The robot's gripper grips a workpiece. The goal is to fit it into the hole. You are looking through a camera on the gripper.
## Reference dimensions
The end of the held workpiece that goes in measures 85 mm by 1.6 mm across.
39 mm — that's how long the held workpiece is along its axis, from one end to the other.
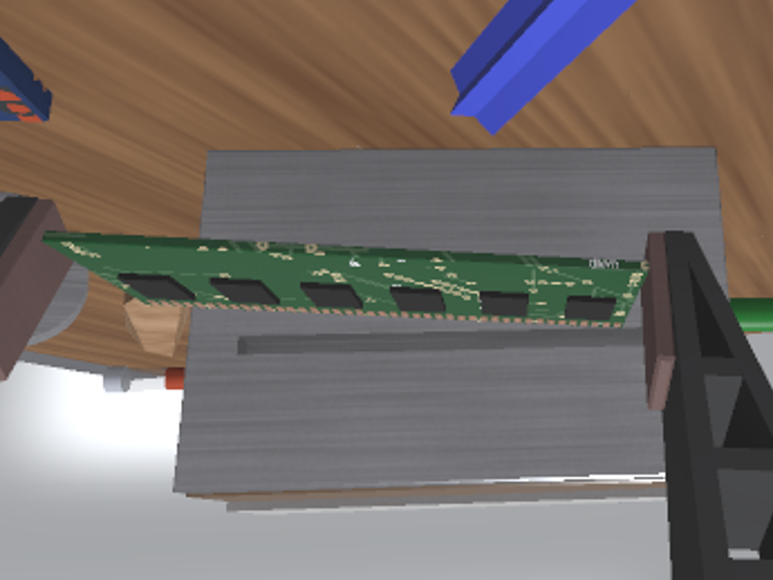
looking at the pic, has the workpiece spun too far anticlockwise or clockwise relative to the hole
clockwise
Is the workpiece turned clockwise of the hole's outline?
Yes.
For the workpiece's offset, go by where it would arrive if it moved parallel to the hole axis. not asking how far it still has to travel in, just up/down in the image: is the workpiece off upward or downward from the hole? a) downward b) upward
b
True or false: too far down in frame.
False
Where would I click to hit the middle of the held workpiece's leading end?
[387, 312]
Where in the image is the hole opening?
[473, 340]
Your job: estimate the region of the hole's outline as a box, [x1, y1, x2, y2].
[238, 326, 701, 354]
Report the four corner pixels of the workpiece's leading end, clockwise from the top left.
[160, 297], [610, 318], [610, 327], [158, 305]
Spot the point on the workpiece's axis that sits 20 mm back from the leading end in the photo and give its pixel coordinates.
[370, 284]
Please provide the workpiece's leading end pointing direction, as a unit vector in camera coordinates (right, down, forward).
[-0.06, 0.32, 0.94]
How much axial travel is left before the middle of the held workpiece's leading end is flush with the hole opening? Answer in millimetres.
Can't tell exactly when looking along the axis: about 0 to 11 mm. A side view would settle it.
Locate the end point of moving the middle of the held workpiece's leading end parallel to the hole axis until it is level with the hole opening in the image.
[393, 321]
